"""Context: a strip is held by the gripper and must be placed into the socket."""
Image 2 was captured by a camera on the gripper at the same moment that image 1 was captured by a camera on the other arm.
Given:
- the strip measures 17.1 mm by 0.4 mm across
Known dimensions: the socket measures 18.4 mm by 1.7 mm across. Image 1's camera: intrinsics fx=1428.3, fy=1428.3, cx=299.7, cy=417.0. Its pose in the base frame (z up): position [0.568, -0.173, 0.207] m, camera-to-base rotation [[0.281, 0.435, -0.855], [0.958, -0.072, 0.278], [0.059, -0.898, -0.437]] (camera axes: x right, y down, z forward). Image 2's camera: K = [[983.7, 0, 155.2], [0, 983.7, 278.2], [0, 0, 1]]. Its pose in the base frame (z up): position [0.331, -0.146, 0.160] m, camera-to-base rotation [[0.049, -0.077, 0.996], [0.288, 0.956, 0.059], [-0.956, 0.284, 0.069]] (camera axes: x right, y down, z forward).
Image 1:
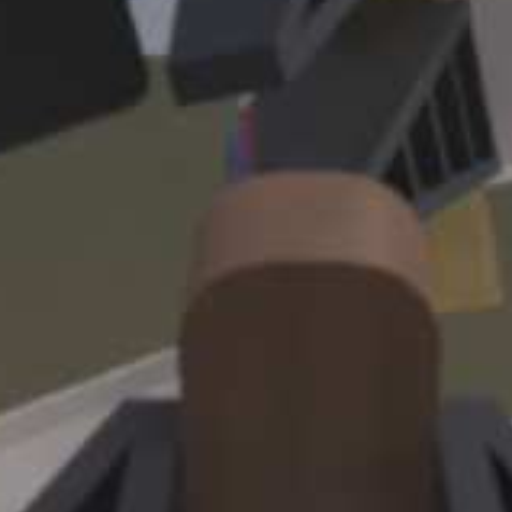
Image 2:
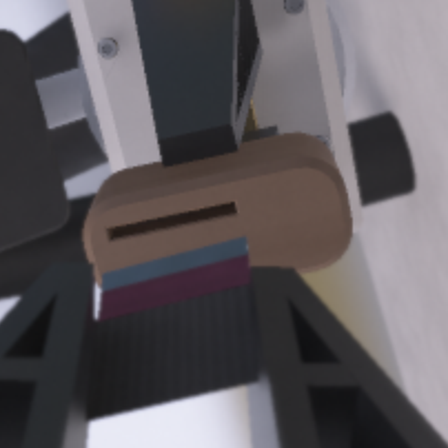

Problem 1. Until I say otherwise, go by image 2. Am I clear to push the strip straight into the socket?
No. Tilt the strip's rear end 4° to the left and 10° nearer to the camera, pivoting on its tip. Roll it 3° clockwise, as seen from its rear end. Move the strip 0.9 mm to the left and 4.4 mm further from the camera. Then slide it straight in.
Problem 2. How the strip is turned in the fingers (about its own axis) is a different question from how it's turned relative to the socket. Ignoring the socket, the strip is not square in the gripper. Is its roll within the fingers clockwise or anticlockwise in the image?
Anticlockwise
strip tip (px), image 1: (227, 221)
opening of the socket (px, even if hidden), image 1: (261, 329)
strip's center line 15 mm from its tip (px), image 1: (260, 162)
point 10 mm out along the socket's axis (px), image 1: (264, 273)
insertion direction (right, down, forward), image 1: [0.00, 0.52, -0.85]
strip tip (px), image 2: (174, 256)
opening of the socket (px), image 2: (171, 221)
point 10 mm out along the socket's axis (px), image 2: (168, 244)
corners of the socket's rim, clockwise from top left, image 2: (107, 229), (234, 202), (237, 213), (110, 240)
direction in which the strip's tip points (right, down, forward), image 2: [0.02, -0.52, 0.85]
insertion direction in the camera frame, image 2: [0.06, -0.36, 0.93]
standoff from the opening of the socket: 25.9 mm
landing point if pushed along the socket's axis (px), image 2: (182, 192)
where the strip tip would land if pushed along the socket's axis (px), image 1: (212, 356)
